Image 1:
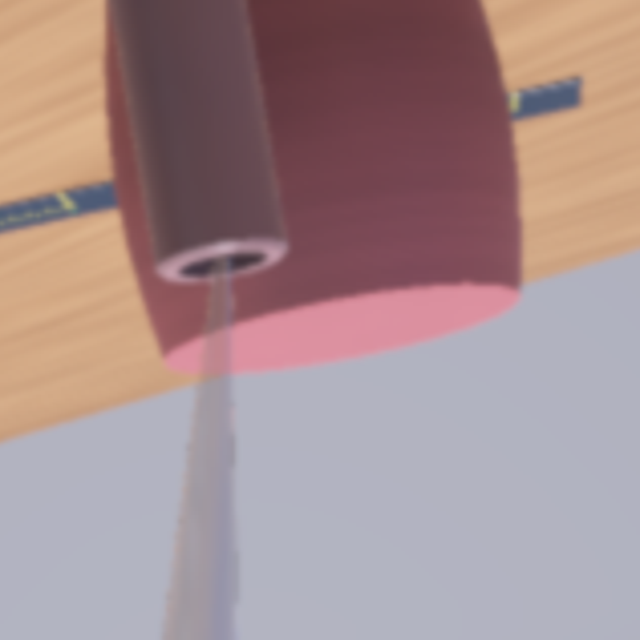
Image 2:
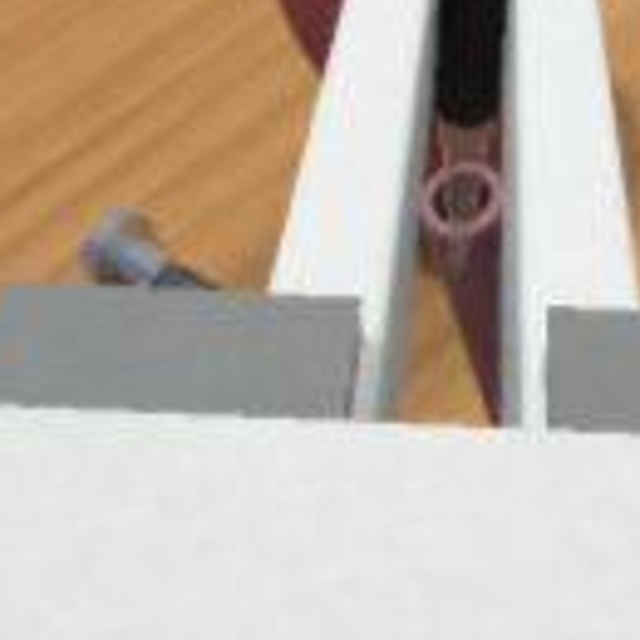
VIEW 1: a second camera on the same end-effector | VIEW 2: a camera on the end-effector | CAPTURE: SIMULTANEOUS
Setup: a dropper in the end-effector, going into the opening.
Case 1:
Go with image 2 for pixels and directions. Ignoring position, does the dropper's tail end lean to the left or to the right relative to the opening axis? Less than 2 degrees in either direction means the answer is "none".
right
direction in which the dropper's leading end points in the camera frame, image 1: [0.06, -1.00, -0.01]
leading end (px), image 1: (223, 257)
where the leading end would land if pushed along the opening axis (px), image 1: (218, 232)
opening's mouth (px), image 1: (222, 264)
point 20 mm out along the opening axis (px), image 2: (421, 69)
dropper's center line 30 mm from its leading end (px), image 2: (468, 80)
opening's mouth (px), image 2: (461, 197)
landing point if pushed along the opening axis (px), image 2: (460, 280)

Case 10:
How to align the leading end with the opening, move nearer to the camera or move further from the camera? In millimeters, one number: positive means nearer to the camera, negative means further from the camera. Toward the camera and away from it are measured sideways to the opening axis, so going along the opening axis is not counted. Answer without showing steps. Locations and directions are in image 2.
-9

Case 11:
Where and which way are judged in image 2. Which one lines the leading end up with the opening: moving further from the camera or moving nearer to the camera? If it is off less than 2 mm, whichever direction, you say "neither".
further

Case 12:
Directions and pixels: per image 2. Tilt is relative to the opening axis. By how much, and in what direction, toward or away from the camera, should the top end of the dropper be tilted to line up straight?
7° away from the camera
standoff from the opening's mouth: 2 mm
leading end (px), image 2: (457, 270)
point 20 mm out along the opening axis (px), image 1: (272, 552)

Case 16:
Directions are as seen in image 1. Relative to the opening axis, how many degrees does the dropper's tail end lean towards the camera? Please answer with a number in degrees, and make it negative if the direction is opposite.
3

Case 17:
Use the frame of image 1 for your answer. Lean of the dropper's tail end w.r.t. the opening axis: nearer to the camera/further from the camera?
nearer
